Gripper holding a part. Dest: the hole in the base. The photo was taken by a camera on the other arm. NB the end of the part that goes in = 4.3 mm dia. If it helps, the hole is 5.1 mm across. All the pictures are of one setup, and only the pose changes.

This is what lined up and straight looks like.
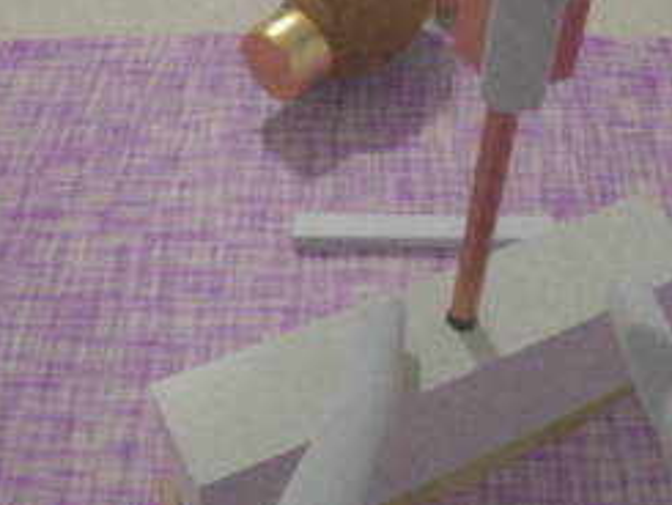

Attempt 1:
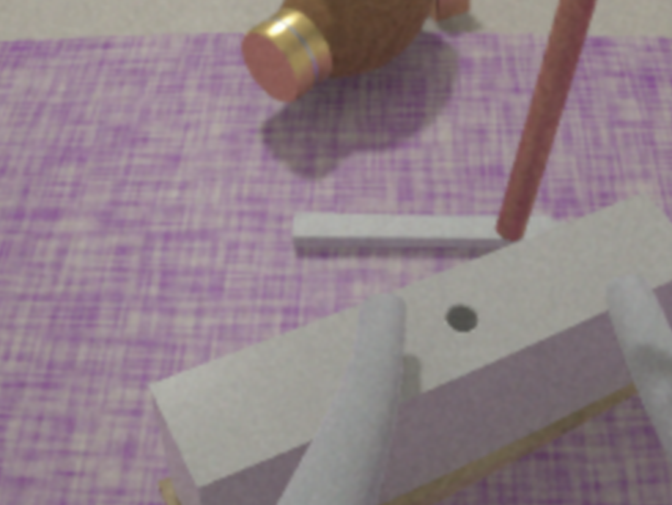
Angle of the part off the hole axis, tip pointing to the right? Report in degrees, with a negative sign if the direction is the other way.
-3
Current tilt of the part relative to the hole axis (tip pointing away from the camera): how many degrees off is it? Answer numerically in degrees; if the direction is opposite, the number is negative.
-1
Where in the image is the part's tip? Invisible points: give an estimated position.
(510, 229)
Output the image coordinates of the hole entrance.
(462, 317)
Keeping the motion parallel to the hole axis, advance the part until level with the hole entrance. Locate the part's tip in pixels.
(488, 321)
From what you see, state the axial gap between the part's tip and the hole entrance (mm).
21

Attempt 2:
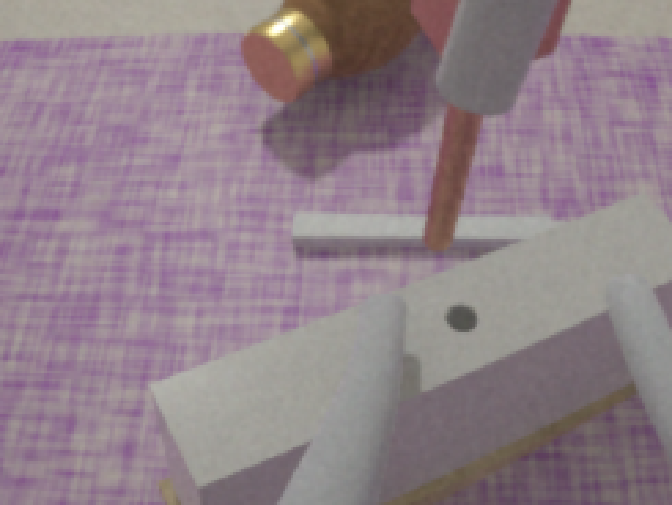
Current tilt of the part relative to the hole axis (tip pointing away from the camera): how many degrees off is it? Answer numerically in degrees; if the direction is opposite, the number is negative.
17
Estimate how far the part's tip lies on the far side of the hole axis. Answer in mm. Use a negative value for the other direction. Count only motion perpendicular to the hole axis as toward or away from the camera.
-1
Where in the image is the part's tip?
(437, 237)
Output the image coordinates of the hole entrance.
(462, 317)
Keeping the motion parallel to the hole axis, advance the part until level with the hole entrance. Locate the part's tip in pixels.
(425, 317)
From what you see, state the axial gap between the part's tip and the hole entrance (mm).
18

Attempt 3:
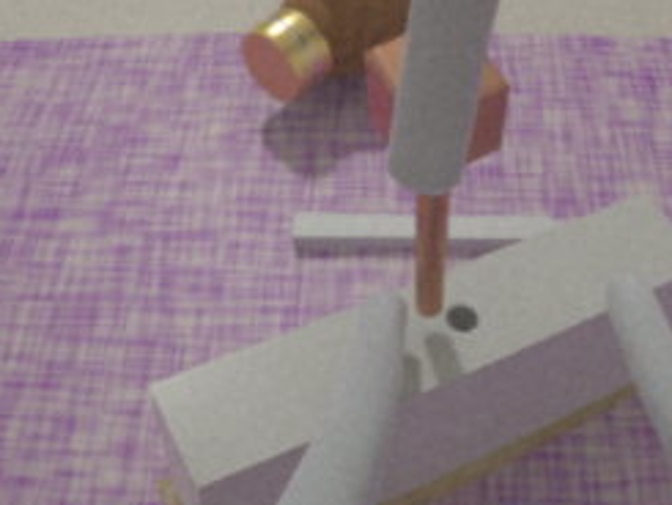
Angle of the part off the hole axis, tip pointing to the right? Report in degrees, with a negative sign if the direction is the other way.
2
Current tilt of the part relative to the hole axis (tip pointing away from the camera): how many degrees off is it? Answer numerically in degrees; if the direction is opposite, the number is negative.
16
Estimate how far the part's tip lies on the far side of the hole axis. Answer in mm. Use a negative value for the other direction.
-2
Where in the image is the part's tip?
(429, 304)
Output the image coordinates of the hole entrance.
(462, 317)
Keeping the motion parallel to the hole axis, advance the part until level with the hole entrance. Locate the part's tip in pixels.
(426, 321)
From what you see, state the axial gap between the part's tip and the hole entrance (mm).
4

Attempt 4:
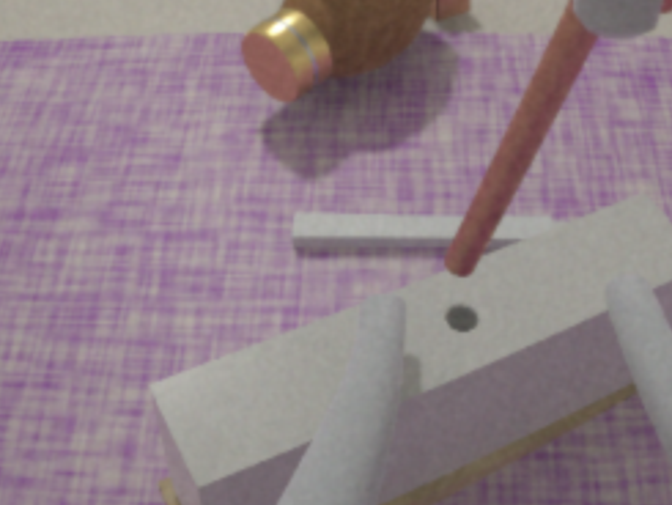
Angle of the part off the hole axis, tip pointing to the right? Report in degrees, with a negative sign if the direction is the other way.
-11
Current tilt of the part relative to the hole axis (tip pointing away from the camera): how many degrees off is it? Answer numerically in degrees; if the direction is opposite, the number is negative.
3
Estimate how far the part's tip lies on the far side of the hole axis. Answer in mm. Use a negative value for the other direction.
-11
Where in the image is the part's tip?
(459, 263)
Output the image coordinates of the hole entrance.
(462, 317)
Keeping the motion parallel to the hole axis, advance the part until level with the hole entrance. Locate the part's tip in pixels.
(439, 371)
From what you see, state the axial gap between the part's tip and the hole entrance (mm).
25

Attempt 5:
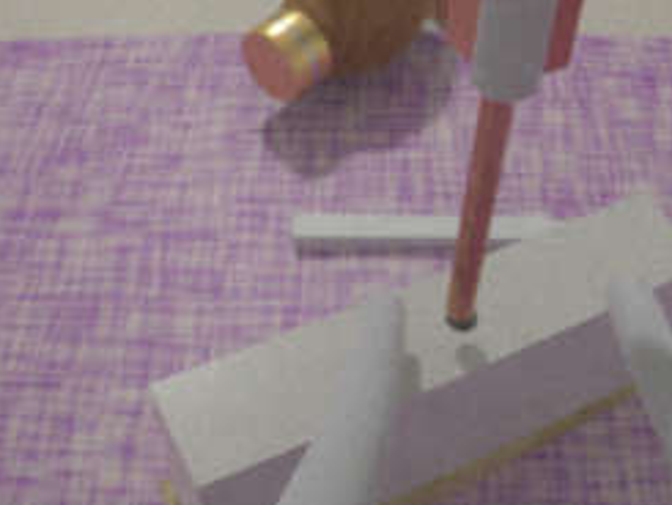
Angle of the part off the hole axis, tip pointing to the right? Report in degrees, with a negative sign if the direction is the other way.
0
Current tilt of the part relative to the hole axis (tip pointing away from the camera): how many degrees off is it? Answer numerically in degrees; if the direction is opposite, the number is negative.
-1
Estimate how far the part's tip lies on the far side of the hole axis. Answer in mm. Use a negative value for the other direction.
-3
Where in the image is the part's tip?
(459, 310)
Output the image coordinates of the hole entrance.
(462, 317)
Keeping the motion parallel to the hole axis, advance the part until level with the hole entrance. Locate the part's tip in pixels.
(455, 331)
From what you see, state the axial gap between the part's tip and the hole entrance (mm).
5
